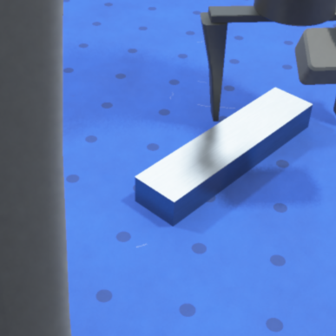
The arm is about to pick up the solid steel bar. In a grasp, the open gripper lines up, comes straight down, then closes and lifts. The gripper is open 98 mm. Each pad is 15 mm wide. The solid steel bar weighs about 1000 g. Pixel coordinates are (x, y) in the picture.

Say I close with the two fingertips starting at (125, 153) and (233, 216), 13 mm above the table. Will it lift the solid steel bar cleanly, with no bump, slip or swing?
No
